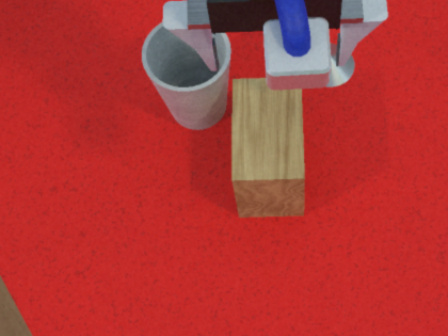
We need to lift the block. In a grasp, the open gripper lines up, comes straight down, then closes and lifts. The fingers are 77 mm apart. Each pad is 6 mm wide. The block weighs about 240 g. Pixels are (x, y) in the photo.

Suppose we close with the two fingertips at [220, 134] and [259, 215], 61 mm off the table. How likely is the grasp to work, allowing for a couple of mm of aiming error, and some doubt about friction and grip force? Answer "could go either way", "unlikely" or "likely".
unlikely
